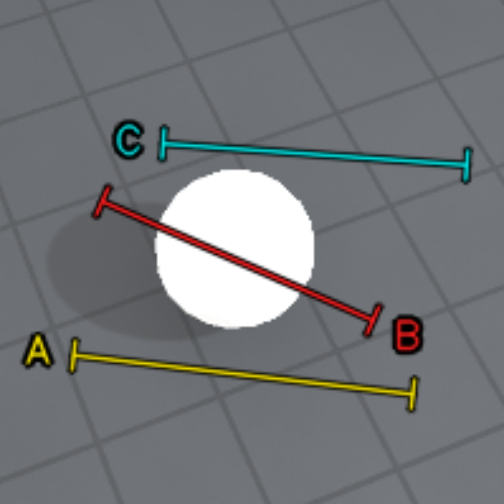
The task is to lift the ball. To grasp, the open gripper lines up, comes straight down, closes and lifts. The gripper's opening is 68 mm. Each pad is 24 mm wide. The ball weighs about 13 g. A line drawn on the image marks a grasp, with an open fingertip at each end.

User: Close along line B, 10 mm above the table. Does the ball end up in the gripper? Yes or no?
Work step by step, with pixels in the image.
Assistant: Open fingertips: (102, 201) and (372, 320)
Way in: clear.
The fingers overlap it by 25 mm from their tips.
Width at the pads: 34 mm
Once gripped, the pads press on it head-on.
Weight: about 13 g
Center of mass: (234, 249), 2 mm horizontally from the middle of where it's gripped
The pads can hold that.
Answer: Yes
